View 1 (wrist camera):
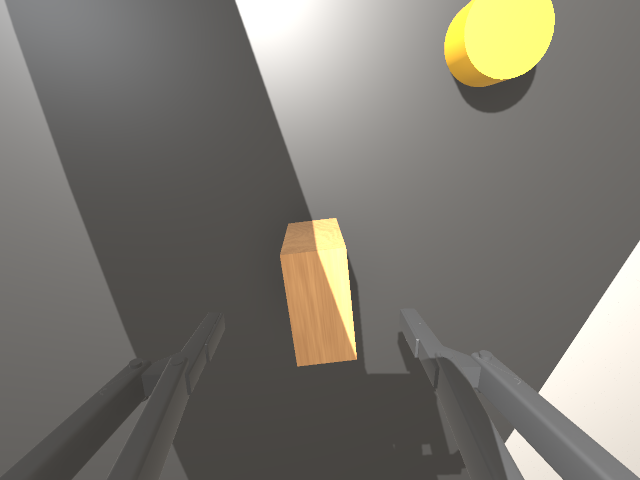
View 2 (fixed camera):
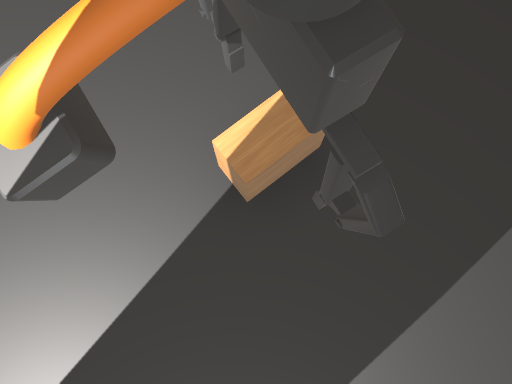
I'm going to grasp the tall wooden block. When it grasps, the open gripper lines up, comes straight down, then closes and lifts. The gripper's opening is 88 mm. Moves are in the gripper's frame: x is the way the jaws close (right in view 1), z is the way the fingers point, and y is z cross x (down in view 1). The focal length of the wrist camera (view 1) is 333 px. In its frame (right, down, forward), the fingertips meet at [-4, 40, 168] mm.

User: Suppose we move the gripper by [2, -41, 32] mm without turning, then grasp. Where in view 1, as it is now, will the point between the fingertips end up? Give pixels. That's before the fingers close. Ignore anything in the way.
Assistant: [314, 224]

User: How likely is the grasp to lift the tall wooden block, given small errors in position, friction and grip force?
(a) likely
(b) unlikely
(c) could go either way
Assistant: b
